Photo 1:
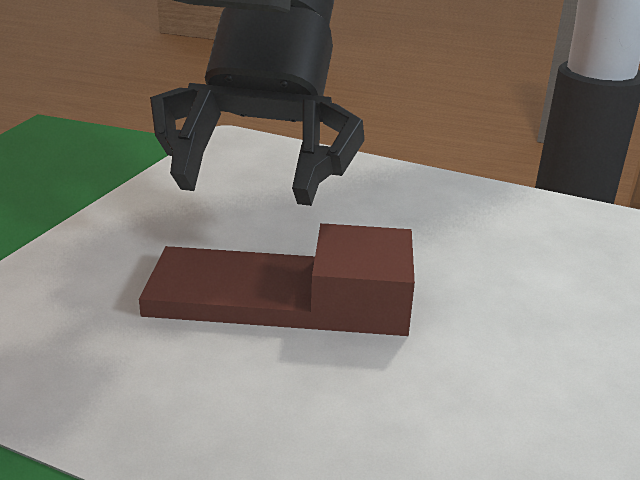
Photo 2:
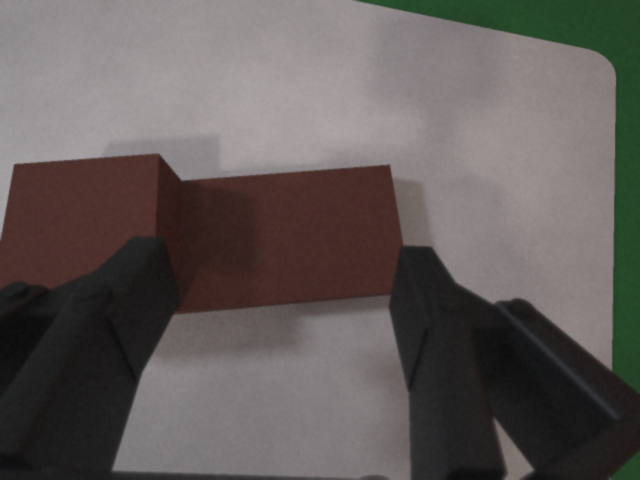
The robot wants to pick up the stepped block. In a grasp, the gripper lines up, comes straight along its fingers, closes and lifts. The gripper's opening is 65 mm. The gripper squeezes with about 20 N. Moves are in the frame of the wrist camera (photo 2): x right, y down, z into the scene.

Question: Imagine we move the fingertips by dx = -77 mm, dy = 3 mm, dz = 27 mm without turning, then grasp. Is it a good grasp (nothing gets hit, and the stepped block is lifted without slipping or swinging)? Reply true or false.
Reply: true
